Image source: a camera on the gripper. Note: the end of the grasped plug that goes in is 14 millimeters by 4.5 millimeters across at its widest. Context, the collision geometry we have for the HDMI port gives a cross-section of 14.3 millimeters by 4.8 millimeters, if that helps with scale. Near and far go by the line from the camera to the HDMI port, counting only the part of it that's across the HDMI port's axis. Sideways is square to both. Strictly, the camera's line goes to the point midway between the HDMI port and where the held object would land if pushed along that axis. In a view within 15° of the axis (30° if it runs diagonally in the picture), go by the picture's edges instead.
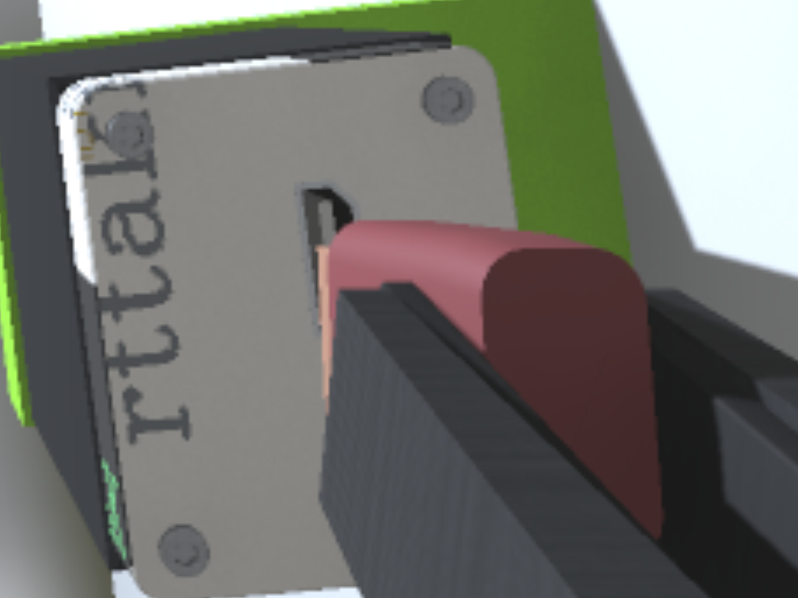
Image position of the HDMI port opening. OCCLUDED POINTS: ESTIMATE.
[334, 257]
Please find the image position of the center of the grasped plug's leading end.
[349, 337]
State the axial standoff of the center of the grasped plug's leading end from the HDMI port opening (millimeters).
40 mm
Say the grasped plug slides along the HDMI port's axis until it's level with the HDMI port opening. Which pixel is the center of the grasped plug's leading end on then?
[221, 257]
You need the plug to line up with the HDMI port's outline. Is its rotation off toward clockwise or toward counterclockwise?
It's off toward clockwise.
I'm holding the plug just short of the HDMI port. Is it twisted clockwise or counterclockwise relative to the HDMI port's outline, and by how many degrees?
Clockwise, 6.7 degrees.
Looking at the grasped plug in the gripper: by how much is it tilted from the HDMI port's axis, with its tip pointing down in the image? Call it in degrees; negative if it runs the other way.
6.1
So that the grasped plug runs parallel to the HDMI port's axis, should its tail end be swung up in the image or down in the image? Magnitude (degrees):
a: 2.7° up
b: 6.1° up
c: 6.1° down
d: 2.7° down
c
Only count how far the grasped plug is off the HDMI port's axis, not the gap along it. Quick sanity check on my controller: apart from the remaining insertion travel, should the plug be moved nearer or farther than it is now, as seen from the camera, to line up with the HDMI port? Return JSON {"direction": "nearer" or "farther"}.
{"direction": "farther"}
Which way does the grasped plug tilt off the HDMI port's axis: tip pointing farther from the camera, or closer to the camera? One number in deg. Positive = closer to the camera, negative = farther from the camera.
1.1
